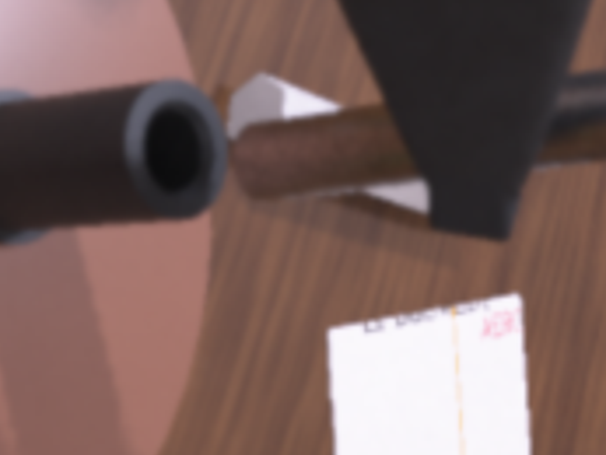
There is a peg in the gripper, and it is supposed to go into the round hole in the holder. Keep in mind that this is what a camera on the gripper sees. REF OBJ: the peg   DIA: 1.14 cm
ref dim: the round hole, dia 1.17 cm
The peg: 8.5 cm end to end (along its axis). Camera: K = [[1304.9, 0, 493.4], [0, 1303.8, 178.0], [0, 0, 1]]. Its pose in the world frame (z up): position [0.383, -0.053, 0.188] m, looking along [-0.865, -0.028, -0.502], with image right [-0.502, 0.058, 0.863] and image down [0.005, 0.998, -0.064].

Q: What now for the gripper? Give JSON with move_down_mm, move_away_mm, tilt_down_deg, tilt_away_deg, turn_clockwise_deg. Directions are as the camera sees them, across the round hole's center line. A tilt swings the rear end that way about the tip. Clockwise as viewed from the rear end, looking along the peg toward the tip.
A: {"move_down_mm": -2.8, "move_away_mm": -6.1, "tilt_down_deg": 2, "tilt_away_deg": -2, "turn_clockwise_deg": 0}
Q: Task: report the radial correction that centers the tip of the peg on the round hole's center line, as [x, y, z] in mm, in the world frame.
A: [6.3, -2.4, 0.0]
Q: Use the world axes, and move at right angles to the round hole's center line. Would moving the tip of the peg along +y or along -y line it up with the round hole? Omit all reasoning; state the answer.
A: -y
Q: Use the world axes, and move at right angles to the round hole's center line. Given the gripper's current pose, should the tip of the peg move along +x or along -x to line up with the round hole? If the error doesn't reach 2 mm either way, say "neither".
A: +x
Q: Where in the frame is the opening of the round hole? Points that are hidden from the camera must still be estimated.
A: [179, 149]
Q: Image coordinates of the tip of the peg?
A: [255, 162]
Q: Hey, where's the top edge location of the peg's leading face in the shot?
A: [250, 127]
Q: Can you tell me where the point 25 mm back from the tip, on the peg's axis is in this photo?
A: [404, 142]
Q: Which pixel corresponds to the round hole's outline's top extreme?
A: [175, 108]
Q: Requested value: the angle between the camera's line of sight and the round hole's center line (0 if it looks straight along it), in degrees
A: 47
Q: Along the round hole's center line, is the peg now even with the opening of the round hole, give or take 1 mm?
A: no
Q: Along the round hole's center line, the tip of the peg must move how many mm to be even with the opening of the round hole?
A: 8.2 mm
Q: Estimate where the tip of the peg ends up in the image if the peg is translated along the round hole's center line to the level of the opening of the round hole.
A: [211, 166]
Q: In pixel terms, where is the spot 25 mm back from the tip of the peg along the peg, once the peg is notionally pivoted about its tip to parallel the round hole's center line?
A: [402, 149]
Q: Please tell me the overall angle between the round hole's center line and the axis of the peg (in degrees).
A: 3
